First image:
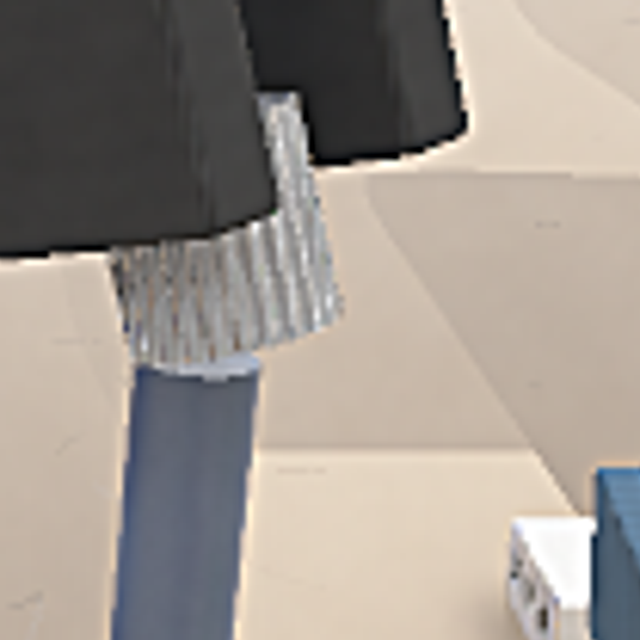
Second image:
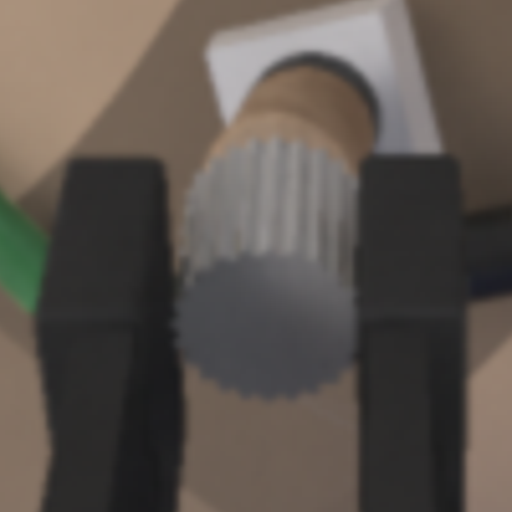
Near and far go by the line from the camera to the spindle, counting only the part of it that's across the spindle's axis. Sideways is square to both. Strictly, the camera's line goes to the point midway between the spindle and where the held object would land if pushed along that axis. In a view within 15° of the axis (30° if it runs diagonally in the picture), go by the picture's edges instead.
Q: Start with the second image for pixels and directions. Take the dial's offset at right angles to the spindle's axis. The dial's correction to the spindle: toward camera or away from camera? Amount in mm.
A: Away from camera, 7.4 mm.

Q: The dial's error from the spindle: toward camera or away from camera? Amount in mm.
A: Toward camera, 7.4 mm.

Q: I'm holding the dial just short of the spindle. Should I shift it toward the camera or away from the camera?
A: I should shift it away from the camera.

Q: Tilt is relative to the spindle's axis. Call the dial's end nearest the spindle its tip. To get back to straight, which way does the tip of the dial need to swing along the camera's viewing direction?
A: Away from the camera

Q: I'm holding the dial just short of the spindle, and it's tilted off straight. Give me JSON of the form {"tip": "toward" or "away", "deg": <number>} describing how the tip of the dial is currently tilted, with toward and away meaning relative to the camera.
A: {"tip": "toward", "deg": 14}

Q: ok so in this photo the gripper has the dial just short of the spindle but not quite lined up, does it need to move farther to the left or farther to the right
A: farther to the left

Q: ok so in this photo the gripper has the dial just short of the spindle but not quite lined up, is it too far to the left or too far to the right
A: too far to the right

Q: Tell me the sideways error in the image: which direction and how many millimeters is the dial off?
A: Right, 1.0 mm

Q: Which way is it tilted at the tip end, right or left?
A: left
